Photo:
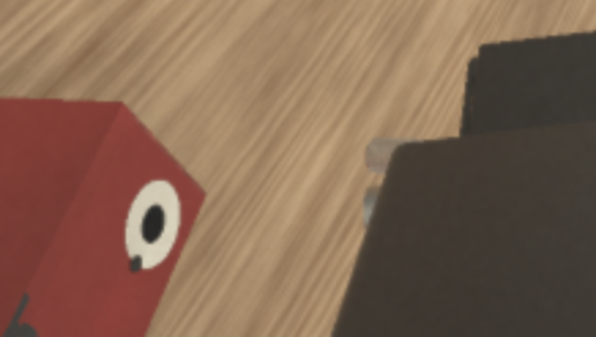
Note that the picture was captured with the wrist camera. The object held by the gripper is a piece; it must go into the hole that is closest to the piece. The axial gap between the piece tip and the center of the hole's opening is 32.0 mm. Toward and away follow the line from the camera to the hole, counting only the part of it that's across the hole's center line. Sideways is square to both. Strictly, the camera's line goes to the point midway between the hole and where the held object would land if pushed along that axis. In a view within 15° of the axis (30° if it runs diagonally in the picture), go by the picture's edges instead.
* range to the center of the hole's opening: 18.4 cm
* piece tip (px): x=370, y=154
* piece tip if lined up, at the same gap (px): x=373, y=242
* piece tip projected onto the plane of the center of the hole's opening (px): x=151, y=142
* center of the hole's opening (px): x=153, y=223
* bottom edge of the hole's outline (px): x=149, y=243
